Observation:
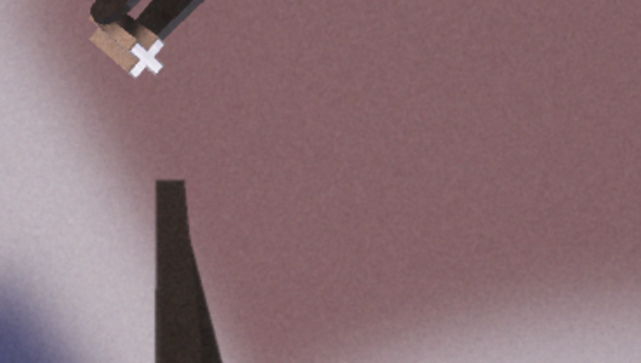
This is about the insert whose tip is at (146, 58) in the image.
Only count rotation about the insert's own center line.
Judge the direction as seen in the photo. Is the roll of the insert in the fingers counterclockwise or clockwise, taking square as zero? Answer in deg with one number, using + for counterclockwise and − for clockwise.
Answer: 18
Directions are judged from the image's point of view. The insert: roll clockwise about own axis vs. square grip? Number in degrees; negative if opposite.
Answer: -18
